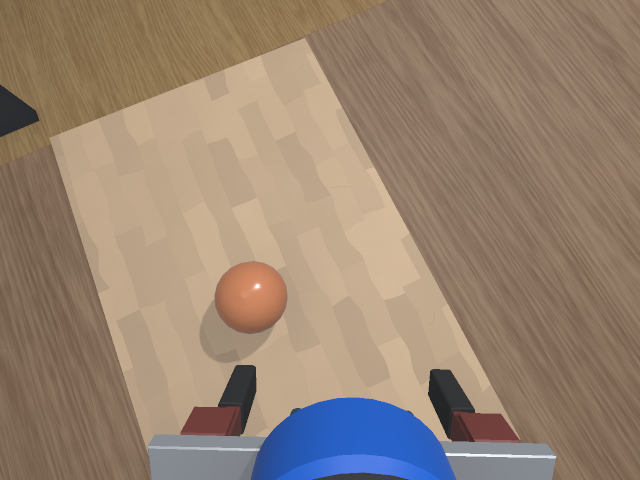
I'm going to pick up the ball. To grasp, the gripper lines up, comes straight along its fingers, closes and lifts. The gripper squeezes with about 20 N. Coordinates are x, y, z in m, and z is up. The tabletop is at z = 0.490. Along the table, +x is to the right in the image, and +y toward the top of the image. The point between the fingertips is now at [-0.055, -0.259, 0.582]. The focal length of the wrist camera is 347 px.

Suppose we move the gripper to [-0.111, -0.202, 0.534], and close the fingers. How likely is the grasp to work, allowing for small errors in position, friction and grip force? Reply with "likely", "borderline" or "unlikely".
unlikely

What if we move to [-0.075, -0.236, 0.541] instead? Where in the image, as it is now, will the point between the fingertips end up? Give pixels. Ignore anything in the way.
[302, 327]

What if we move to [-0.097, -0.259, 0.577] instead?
[254, 378]

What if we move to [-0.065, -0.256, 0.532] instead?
[321, 361]

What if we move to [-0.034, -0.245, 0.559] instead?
[378, 347]
